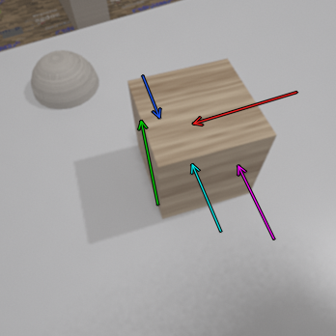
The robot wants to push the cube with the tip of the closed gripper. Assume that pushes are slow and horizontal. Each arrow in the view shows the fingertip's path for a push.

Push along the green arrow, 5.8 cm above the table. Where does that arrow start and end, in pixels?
From (157, 204) to (141, 121)

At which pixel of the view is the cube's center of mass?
(193, 141)

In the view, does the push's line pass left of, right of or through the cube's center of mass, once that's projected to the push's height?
Left of it

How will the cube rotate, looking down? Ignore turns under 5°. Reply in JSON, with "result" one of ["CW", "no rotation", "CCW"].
{"result": "CW"}
